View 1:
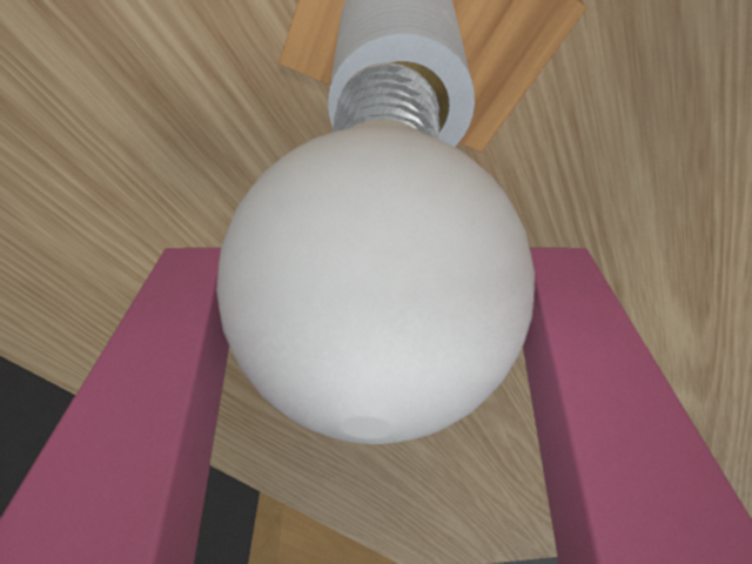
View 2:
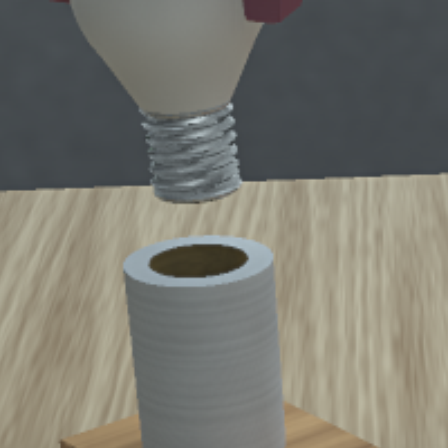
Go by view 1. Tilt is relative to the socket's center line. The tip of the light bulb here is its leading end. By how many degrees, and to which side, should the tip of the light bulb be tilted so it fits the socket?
2° to the left

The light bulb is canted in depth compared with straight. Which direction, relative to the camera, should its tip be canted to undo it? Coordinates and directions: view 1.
Away from the camera

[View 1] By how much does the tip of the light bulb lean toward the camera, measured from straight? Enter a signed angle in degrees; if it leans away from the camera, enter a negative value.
2°

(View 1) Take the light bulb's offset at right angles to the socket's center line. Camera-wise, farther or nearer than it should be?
Nearer

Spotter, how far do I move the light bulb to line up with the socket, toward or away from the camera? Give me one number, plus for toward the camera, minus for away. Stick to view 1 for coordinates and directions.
-6.3 mm

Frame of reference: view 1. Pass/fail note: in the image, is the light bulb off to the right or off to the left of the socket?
Off to the left
